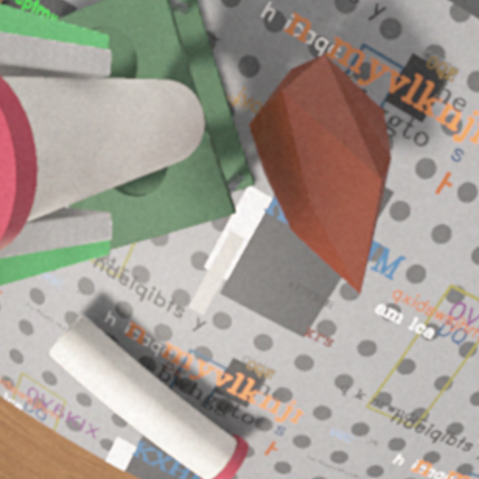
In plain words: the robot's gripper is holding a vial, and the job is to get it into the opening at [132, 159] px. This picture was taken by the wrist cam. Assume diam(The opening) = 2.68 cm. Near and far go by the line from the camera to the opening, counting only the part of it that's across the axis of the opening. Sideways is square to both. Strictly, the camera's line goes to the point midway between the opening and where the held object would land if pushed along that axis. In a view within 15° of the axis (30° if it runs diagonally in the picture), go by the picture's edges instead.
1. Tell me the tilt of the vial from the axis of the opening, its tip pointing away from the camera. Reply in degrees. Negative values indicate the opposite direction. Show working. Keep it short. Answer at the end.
Tip at [166, 121]
50 mm back along its center line: [90, 135]
If it were straight, that would be at [103, 145]
The difference has a component of 8.4 px away from the camera
At about 3.82 px/mm, that's 8.4 / 3.82 = 2.2 mm
Its back end leans asin(2.2 / 50) = 3° that way, so its tip points toward the camera
Answer: -3

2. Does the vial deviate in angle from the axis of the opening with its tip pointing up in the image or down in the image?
Down

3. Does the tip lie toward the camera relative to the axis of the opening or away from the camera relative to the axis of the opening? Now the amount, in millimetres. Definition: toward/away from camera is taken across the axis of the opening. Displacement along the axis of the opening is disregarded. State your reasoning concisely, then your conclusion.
Tip at [166, 121], opening at [132, 159]
Gap along the axis ≈ 15.5 mm
Pushed straight in, it lands at [179, 117]
Its miss has a component of 59.6 px toward the camera
Scale that way ≈ 2.69 px/mm
Offset = 59.6 / 2.69 = 22.2 mm
Answer: 22.2 mm toward

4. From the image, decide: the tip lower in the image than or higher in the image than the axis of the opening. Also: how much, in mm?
6.8 mm higher

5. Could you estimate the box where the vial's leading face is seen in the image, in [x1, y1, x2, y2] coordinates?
[132, 84, 201, 158]

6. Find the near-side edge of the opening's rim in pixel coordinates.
[164, 144]
